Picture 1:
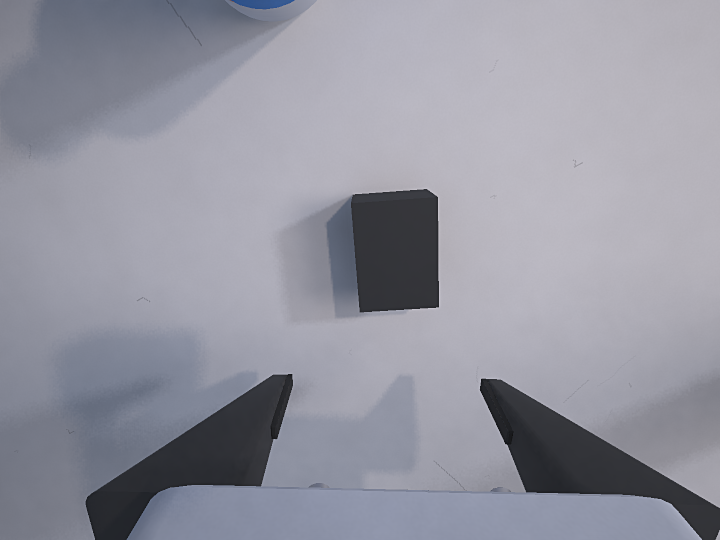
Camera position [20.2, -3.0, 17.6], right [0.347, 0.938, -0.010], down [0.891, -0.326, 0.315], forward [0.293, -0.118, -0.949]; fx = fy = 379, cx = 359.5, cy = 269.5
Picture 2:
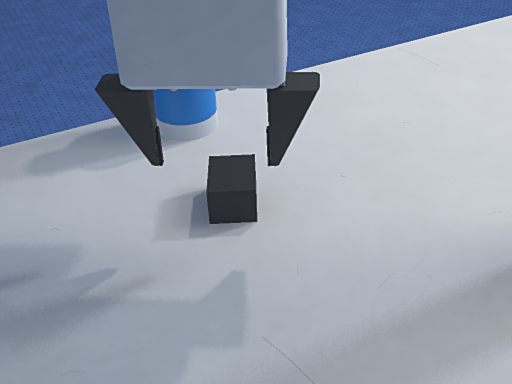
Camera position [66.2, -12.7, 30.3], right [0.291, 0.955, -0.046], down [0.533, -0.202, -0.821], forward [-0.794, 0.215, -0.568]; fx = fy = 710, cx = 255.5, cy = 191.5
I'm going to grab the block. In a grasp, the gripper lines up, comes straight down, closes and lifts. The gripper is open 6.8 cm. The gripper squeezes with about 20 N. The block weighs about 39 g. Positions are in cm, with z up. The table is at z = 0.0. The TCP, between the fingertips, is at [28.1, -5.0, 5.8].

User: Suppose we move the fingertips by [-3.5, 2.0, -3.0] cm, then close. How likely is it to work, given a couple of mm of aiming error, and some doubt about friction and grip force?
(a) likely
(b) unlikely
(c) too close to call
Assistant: c
